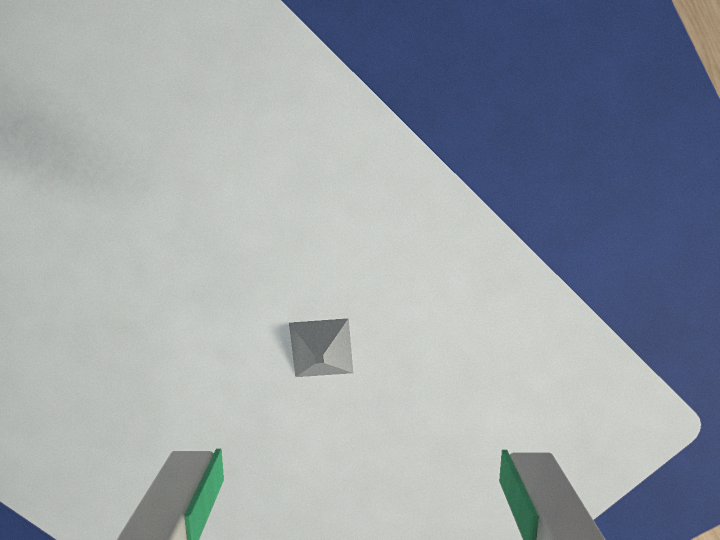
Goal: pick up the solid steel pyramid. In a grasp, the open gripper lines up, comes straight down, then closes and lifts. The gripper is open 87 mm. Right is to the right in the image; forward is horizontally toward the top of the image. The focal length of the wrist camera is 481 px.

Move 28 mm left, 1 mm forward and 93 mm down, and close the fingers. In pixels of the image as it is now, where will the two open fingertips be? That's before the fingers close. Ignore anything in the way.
(220, 343) and (393, 343)

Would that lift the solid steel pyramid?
No

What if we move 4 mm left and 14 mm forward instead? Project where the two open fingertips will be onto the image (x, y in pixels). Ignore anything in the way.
(206, 425) and (489, 426)

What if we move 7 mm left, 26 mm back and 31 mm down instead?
(232, 470) and (455, 471)
